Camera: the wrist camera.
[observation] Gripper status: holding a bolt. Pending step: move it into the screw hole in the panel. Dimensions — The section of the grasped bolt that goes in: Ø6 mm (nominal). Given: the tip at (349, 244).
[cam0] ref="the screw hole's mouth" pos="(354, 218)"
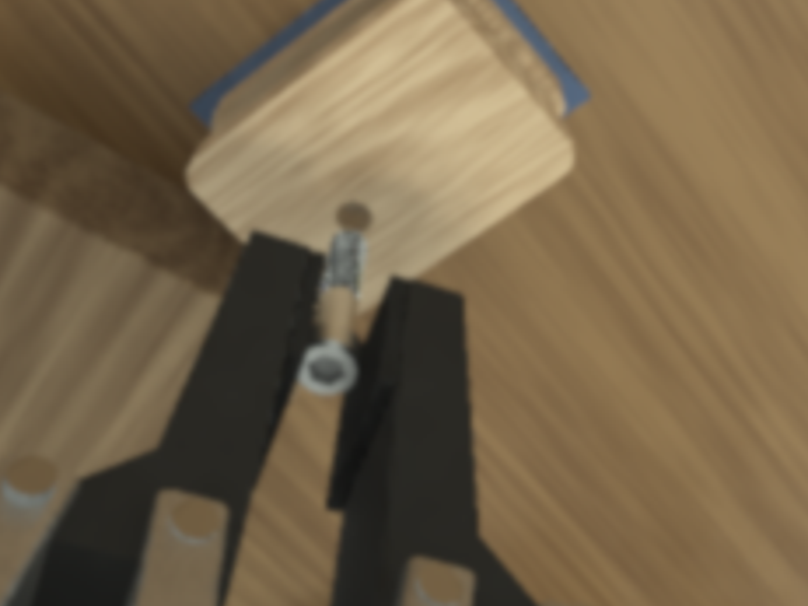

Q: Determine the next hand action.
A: It's lined up and straight, so push it straight in.
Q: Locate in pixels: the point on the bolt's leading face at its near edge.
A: (351, 229)
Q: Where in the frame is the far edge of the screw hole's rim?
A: (351, 233)
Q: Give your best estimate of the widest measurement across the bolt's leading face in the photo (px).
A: 36
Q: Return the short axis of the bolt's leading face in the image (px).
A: 30
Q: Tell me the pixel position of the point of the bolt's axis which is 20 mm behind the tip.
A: (335, 319)
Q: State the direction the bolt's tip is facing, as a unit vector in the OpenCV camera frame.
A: [0.00, -0.41, 0.91]
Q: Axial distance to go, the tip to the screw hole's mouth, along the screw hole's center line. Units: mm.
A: 8 mm
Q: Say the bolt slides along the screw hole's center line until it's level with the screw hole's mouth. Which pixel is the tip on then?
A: (353, 218)
